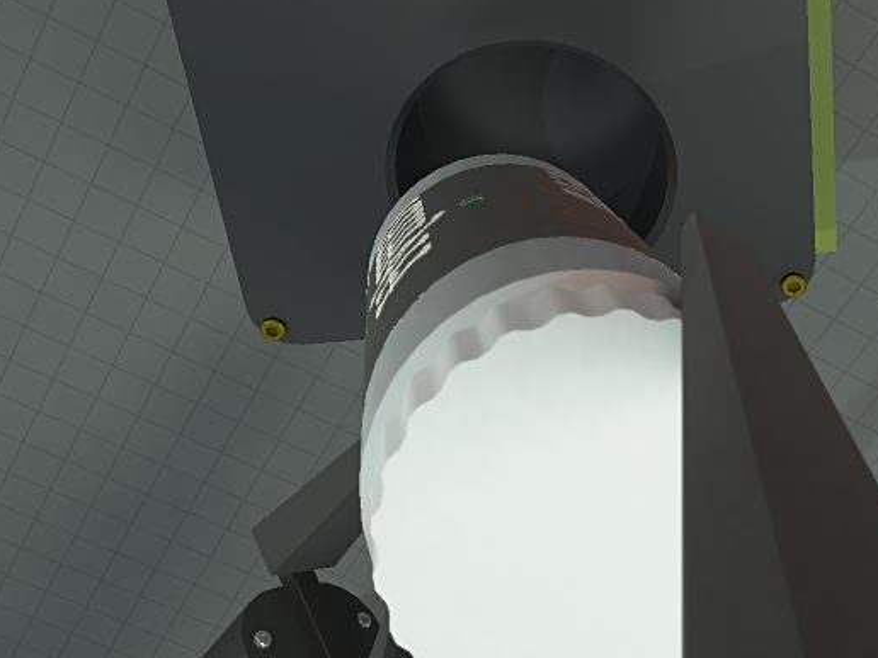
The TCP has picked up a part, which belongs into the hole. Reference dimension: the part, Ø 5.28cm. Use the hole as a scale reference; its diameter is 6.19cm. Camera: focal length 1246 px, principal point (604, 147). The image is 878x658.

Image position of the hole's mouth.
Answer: (531, 177)

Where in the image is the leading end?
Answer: (497, 279)

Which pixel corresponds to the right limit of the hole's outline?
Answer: (666, 196)

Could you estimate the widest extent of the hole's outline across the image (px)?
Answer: 274 px

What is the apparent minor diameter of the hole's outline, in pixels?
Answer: 245 px

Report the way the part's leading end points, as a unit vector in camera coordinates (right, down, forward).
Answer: [-0.18, -0.12, 0.98]

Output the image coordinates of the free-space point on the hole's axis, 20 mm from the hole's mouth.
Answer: (526, 219)

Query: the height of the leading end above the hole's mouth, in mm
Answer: 28.9 mm

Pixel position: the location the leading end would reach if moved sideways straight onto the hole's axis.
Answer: (524, 240)

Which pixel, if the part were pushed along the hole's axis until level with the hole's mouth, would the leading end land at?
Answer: (507, 213)

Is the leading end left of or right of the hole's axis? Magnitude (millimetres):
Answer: Left, 4.3 mm

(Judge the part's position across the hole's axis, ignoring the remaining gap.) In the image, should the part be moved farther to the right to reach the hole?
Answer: Yes

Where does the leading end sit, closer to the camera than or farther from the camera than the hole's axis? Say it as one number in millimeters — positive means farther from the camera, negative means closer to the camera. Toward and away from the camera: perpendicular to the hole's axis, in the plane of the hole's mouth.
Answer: 9.9

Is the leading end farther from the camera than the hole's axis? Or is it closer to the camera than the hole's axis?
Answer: Farther

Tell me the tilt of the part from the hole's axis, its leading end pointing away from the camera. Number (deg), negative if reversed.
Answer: 19

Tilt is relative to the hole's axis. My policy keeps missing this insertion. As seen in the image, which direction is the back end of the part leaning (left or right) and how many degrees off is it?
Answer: Right, 8 degrees

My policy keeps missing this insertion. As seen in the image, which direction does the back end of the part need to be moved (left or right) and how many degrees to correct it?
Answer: Left, 8 degrees
